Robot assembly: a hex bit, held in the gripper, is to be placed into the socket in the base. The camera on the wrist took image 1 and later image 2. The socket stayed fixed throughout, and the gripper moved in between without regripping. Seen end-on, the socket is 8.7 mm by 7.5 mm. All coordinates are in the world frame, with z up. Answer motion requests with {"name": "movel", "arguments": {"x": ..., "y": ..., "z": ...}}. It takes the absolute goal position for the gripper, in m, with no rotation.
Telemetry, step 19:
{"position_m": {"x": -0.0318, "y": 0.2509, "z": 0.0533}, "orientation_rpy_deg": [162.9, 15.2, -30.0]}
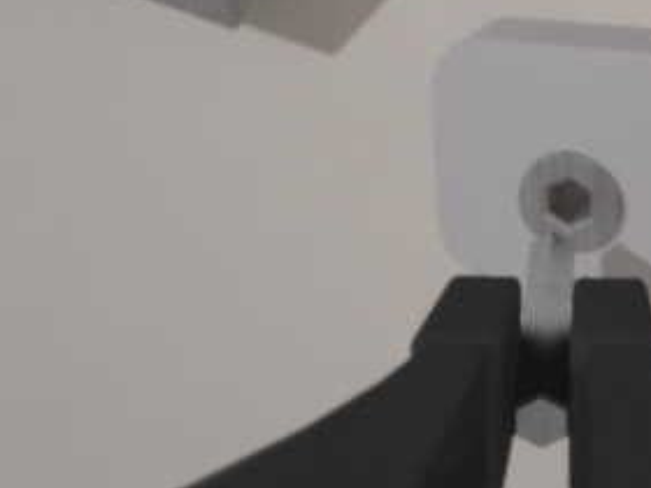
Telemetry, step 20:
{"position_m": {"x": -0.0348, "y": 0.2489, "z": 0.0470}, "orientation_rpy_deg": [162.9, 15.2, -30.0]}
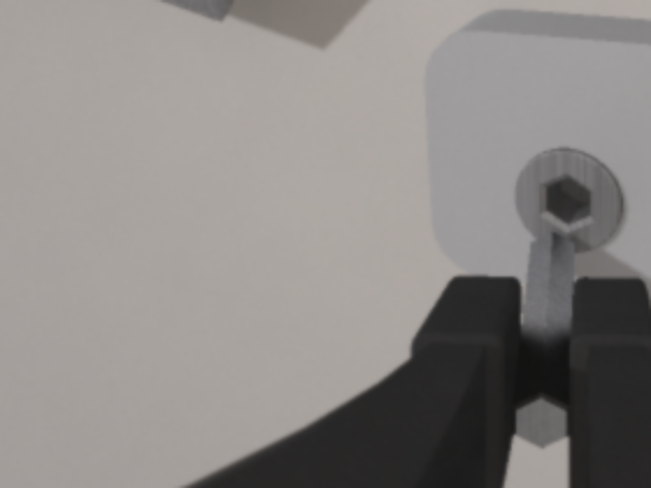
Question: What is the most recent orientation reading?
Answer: [162.9, 15.2, -30.0]
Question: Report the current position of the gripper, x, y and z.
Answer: {"x": -0.0348, "y": 0.2489, "z": 0.0470}
